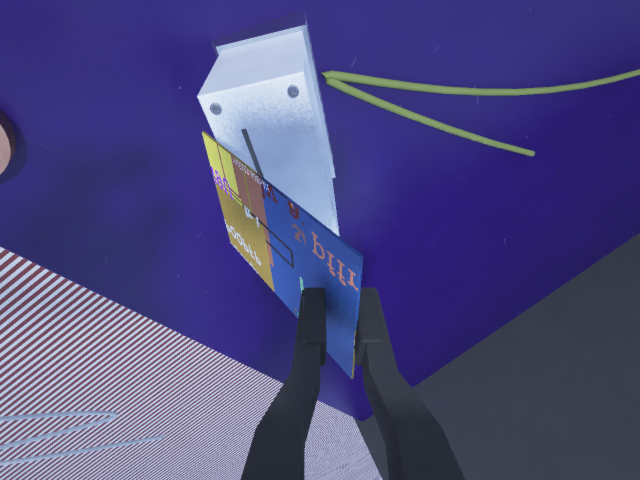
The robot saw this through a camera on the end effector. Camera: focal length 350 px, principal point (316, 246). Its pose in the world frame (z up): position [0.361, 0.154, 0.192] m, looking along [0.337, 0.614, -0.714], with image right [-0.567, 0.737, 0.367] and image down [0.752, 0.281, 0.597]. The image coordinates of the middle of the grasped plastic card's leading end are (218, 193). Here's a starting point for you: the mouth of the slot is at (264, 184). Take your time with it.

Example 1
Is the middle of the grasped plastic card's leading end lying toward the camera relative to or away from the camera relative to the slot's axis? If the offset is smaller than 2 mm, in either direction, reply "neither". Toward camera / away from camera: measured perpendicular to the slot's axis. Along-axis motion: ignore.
neither
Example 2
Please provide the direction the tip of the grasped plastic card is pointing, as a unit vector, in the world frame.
[0.16, -0.22, -0.96]
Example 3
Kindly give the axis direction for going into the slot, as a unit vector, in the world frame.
[-0.26, 0.22, -0.94]
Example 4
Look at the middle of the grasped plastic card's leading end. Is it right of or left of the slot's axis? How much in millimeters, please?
Left, 18.3 mm
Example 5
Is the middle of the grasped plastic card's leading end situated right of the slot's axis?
No
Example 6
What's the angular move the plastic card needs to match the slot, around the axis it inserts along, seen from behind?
11 degrees counterclockwise
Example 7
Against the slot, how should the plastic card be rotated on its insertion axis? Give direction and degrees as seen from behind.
Anticlockwise 11°
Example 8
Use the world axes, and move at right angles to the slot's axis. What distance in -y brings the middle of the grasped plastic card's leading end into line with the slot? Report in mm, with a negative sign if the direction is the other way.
-16.6
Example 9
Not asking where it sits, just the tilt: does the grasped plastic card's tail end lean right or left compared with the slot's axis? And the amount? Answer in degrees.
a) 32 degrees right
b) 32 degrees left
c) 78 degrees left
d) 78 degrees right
a
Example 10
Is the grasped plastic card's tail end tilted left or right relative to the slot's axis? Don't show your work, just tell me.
Right
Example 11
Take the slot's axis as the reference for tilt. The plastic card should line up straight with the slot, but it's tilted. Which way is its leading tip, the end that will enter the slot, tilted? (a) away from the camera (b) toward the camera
a
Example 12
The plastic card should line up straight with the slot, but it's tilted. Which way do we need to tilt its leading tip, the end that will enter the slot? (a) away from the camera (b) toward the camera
b
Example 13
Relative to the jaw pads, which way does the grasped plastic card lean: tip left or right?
Left
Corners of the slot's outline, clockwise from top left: (241, 130), (246, 128), (282, 228), (278, 228)
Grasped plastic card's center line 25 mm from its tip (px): (247, 221)
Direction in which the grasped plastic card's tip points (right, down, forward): [-0.60, -0.52, 0.61]
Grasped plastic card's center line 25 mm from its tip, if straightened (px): (207, 233)
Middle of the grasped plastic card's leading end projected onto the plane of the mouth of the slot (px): (223, 174)
